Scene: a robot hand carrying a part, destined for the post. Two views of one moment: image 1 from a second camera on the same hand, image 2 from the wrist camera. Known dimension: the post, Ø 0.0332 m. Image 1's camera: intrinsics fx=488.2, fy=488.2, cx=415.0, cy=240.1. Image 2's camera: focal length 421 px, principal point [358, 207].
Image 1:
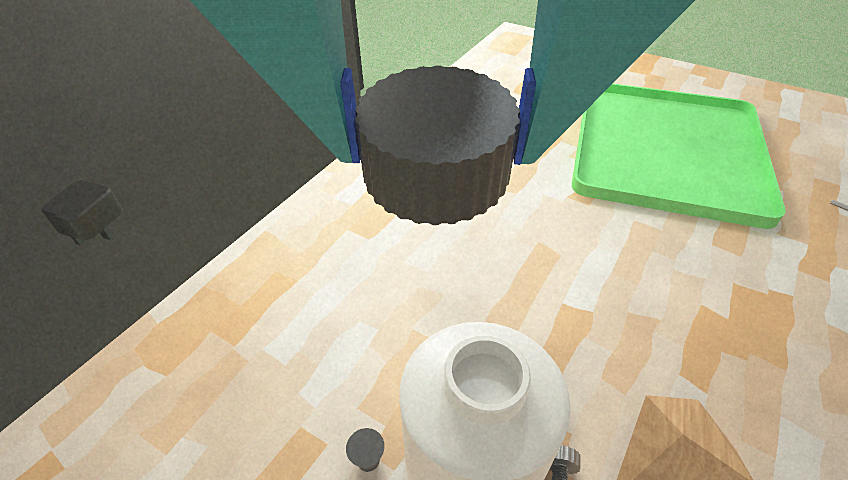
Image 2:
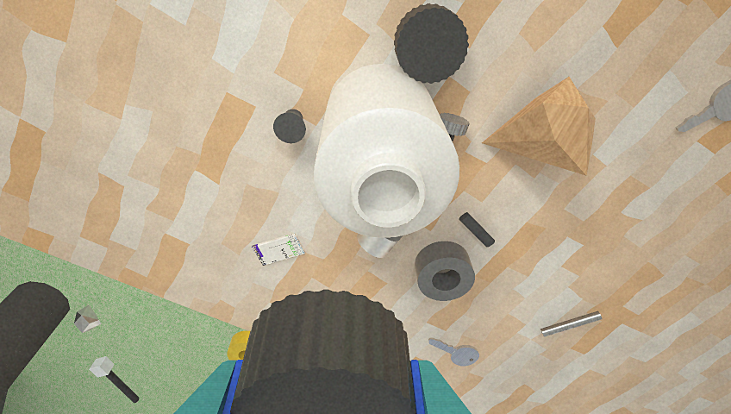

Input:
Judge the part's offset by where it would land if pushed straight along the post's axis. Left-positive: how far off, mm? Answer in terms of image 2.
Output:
20.1 mm
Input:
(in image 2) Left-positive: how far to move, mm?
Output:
-20.1 mm
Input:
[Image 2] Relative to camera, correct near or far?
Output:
Far
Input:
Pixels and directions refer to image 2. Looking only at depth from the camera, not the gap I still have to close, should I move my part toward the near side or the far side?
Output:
Toward the far side.
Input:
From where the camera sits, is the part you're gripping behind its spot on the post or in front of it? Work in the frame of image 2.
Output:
In front
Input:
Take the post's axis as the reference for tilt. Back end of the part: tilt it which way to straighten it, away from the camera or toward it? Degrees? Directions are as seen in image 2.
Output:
Toward the camera, 4°
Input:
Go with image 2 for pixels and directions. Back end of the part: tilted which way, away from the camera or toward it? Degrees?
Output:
Away from the camera, 4°
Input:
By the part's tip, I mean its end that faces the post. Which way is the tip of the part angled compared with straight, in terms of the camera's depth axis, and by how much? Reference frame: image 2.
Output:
Toward the camera, 4°
